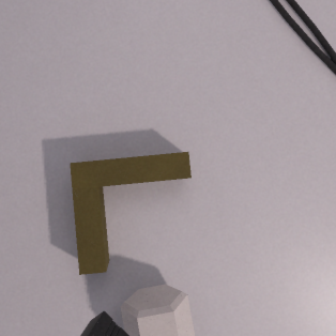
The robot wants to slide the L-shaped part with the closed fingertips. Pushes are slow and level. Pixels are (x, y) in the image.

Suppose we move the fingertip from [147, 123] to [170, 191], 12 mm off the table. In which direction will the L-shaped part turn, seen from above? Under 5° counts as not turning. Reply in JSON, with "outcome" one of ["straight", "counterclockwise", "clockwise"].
{"outcome": "clockwise"}
